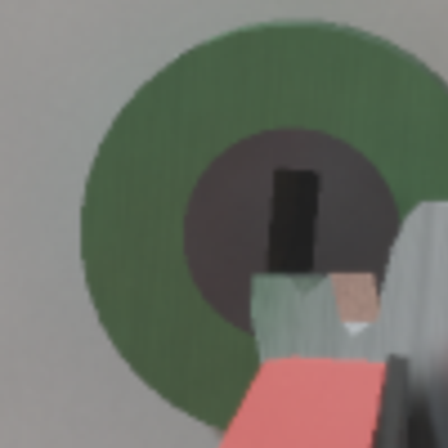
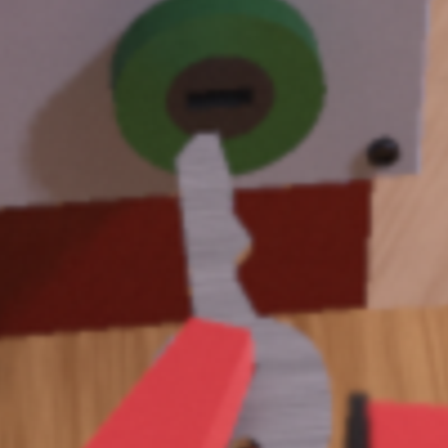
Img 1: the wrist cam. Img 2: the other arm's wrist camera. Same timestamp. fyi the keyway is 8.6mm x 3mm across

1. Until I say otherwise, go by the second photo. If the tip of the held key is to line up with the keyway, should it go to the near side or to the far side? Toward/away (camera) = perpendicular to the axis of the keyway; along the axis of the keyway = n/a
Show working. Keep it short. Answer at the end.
Leading end at (206, 138), keyway at (220, 98)
Gap along the axis ≈ 8.2 mm
Pushed straight in, it lands at (199, 97)
Its miss has a component of 4.7 px to the near side
Scale that way ≈ 5.99 px/mm
Offset = 4.7 / 5.99 = 0.8 mm
Answer: far side

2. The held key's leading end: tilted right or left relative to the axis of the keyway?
right

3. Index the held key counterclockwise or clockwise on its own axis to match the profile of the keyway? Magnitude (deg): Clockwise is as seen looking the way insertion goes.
clockwise, 2°

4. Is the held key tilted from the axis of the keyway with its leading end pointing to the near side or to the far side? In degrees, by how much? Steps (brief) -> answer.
Leading end at (206, 138)
30 mm back along its center line: (233, 356)
If it were straight, that would be at (235, 303)
The difference has a component of 63.2 px to the far side
At about 5.96 px/mm, that's 63.2 / 5.96 = 10.6 mm
Its back end leans asin(10.6 / 30) = 21° that way, so its leading end points to the near side
Answer: near side, 21°
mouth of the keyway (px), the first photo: (292, 235)
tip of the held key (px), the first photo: (272, 293)
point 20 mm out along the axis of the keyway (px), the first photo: (267, 279)
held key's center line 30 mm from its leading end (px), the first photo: (430, 389)
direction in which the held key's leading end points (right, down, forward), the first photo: [-0.41, -0.13, 0.90]
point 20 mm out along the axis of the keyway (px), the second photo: (239, 201)
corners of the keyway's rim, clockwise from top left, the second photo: (186, 91), (253, 86), (253, 105), (186, 110)
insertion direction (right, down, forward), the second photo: [-0.13, -0.65, 0.74]
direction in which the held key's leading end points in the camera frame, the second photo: [-0.12, -0.88, 0.46]
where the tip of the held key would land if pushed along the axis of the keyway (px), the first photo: (281, 275)
